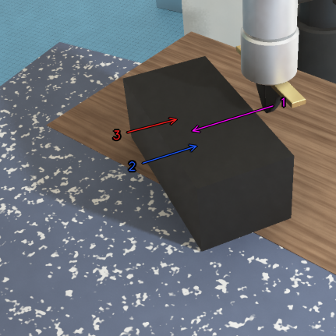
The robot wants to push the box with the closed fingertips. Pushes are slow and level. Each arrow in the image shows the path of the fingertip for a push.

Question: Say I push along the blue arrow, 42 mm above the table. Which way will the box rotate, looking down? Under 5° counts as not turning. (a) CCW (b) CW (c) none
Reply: c
